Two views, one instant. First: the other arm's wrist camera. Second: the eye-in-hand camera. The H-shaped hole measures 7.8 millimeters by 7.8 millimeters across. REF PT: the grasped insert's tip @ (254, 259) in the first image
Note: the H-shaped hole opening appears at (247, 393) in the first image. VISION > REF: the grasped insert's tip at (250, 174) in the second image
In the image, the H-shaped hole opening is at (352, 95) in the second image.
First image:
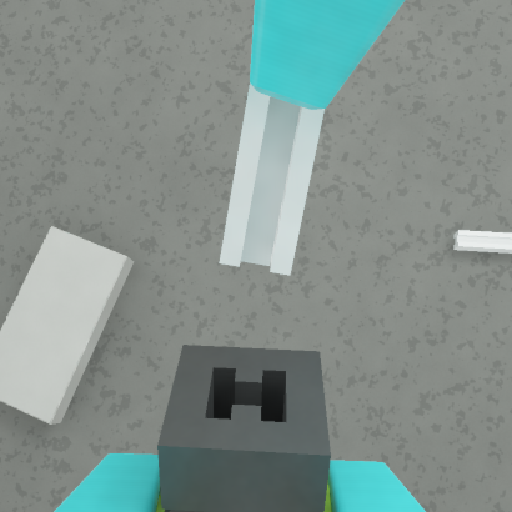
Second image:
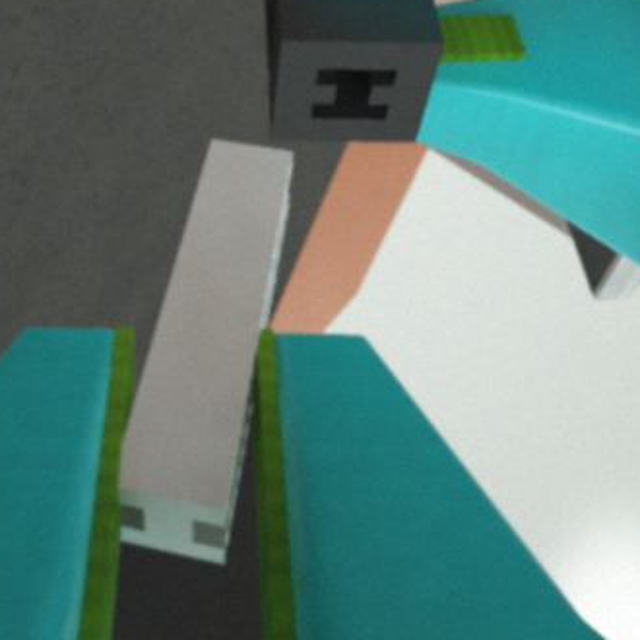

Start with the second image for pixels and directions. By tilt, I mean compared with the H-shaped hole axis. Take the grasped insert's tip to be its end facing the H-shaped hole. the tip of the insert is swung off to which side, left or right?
right
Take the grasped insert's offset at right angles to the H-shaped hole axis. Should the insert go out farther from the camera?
Yes
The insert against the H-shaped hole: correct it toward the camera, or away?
away
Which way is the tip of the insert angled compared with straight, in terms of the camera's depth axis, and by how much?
Away from the camera, 9.9°
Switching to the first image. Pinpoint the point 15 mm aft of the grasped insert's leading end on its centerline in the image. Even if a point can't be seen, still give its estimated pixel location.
(280, 121)
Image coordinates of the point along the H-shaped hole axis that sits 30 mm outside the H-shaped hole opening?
(255, 89)
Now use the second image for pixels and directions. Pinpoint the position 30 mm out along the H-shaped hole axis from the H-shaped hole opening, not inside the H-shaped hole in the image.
(391, 393)
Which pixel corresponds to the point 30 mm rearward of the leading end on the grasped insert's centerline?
(174, 497)
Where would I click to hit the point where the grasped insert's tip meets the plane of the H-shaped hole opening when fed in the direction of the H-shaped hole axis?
(248, 92)
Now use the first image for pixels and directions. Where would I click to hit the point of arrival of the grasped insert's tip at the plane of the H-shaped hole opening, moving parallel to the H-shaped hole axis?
(252, 334)
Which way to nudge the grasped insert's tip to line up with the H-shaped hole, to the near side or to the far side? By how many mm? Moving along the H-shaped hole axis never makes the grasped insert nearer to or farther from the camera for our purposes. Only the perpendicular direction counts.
Near side, 10.5 mm
